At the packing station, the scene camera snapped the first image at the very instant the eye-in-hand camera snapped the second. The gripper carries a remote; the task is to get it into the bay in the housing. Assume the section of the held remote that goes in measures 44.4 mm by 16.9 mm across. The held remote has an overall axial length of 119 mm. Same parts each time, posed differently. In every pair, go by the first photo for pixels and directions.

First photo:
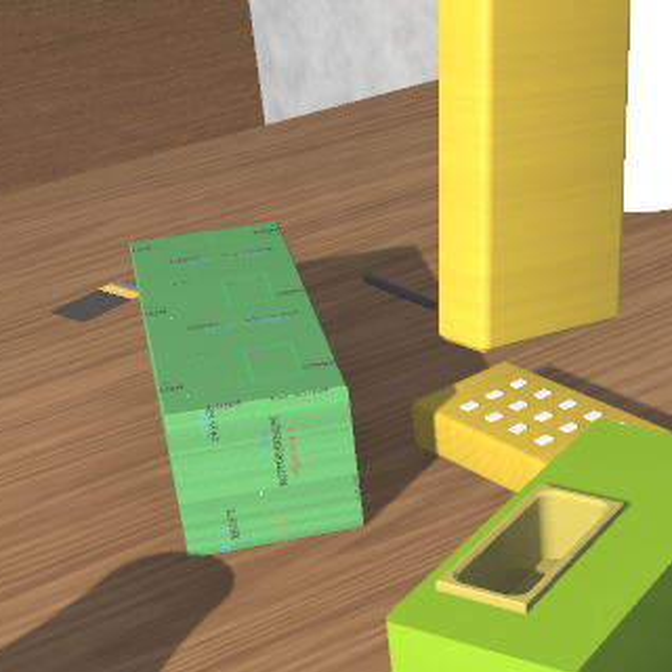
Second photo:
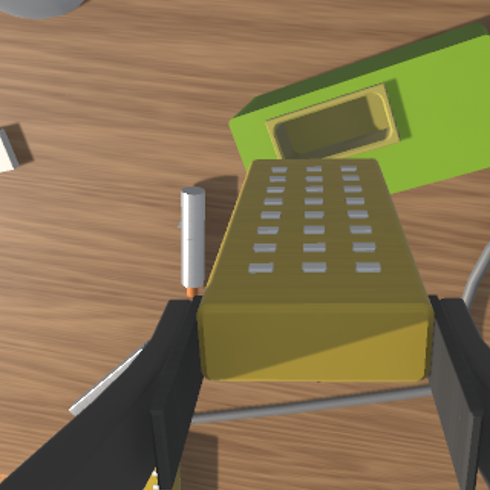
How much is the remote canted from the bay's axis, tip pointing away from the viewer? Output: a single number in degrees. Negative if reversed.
-8
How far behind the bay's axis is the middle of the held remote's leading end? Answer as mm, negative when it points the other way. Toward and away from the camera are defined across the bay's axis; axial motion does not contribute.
-2
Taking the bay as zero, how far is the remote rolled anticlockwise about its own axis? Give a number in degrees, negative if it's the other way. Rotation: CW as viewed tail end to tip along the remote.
-18
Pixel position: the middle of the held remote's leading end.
x=531, y=329

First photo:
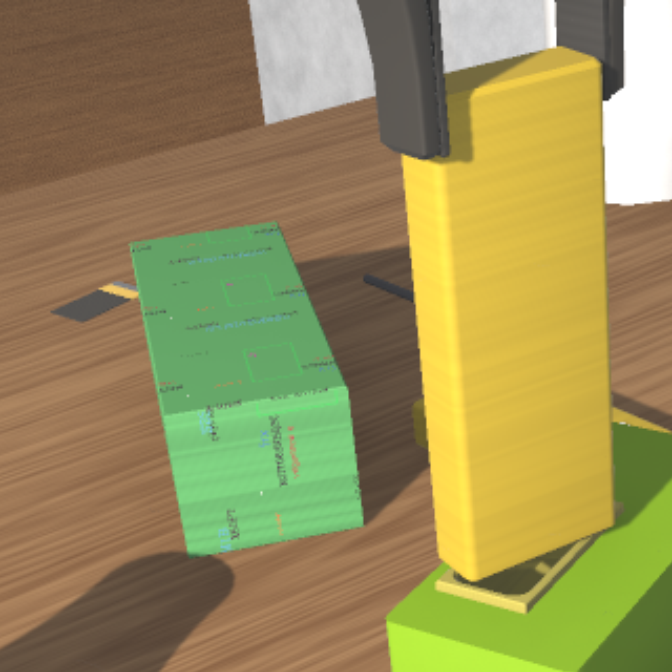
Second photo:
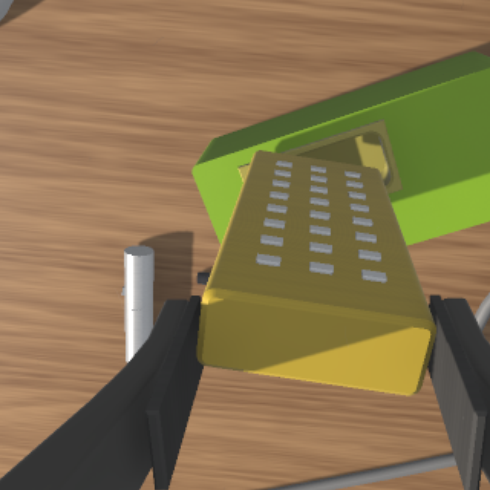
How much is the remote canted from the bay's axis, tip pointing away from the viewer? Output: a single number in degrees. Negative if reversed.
0
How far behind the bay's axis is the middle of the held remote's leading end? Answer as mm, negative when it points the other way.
-2
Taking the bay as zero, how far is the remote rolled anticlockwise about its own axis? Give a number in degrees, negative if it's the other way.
-27
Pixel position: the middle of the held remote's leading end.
x=528, y=542

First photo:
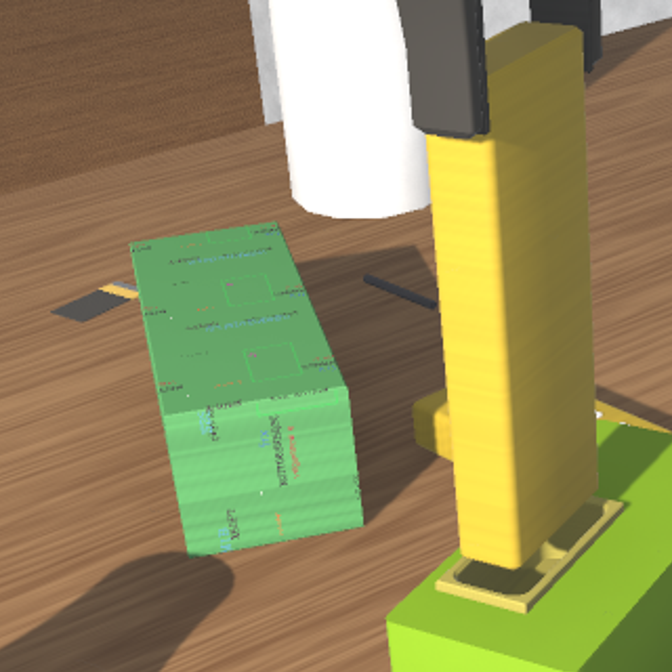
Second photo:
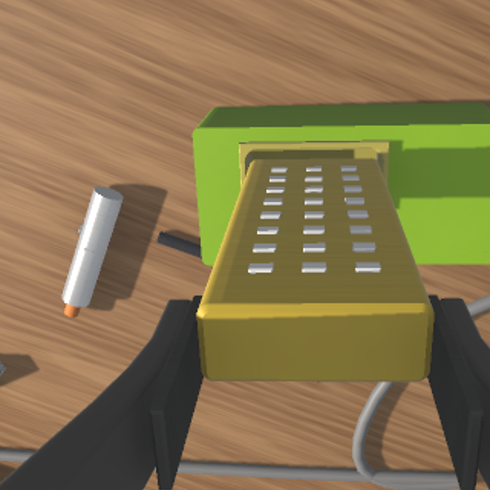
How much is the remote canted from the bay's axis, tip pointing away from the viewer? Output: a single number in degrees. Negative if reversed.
0
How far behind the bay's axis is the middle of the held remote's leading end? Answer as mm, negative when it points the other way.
0
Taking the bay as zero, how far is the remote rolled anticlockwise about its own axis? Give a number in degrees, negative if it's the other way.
0
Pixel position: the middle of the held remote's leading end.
x=531, y=523

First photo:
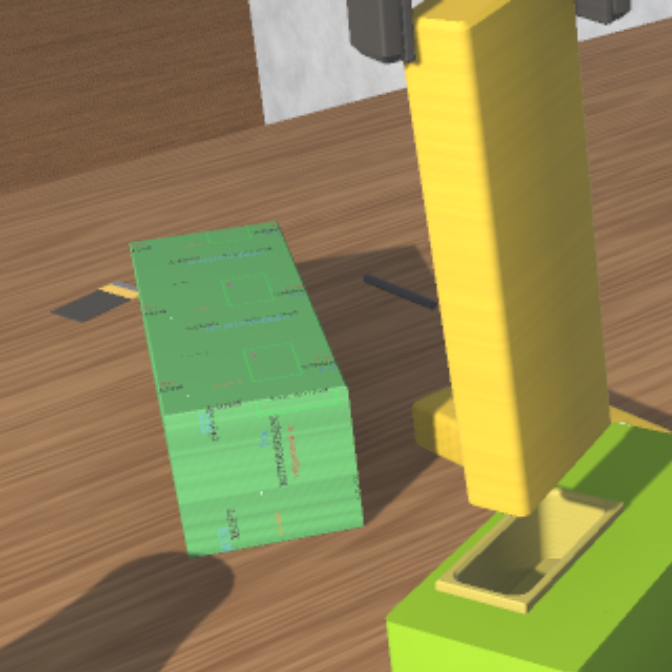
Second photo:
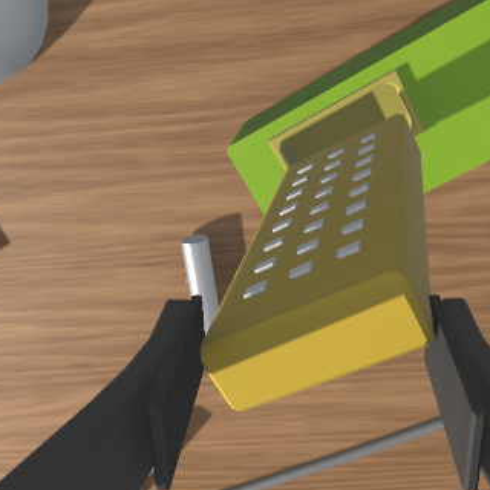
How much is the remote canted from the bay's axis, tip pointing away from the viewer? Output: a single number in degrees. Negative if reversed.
5
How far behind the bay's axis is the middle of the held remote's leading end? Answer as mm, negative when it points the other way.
-2
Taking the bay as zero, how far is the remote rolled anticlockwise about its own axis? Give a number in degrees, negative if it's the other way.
-1
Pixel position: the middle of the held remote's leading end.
x=542, y=464

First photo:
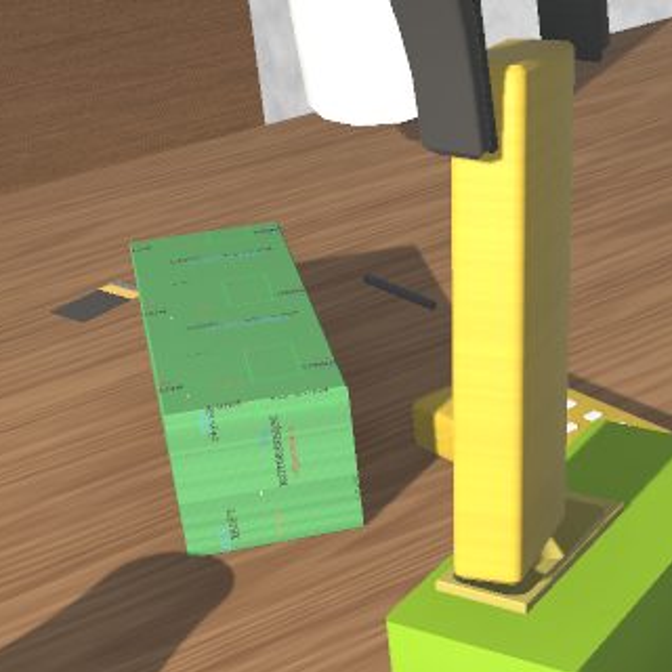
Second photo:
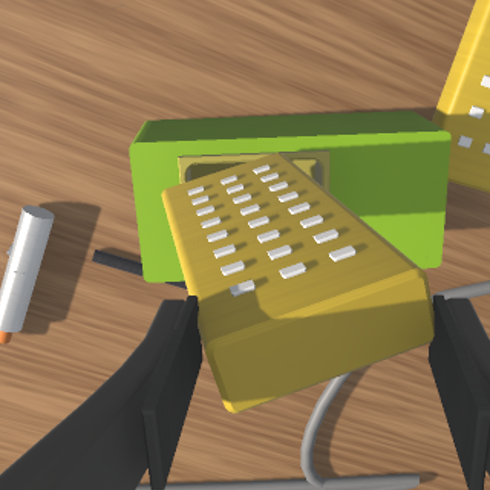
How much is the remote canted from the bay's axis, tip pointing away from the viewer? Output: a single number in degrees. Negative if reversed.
-8
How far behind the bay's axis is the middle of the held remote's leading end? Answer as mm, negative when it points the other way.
-8
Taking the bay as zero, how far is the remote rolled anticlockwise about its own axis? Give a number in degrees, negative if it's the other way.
14
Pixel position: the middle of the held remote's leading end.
x=511, y=546

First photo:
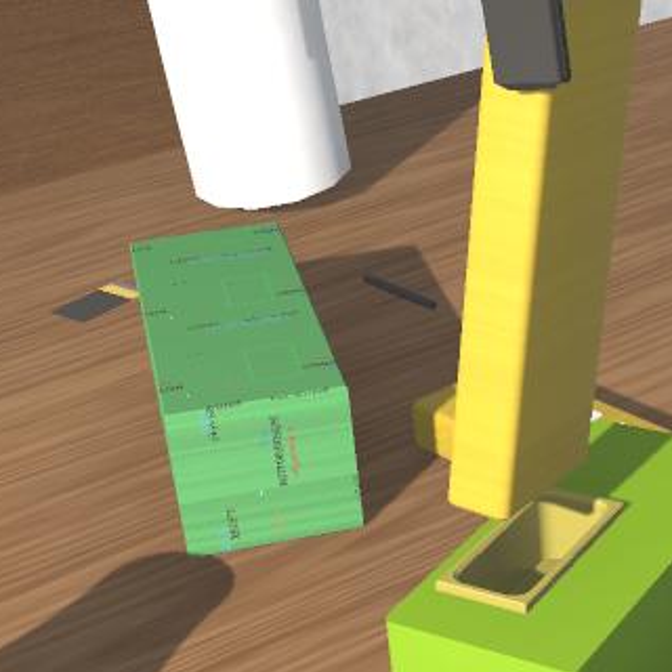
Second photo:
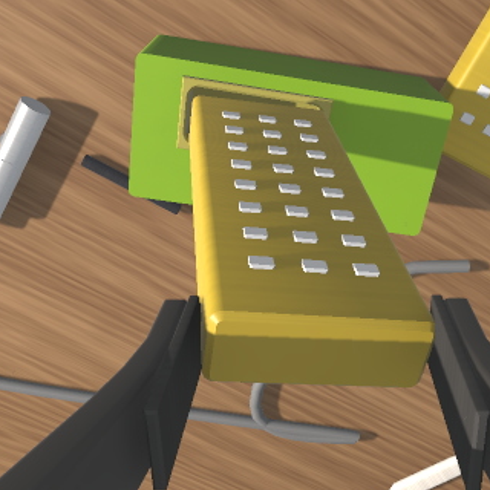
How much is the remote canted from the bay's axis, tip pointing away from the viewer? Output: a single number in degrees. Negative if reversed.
-3
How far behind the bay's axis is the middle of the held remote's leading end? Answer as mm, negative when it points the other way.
3
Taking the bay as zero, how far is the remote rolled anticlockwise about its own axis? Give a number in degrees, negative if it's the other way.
0
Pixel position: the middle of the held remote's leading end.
x=519, y=483
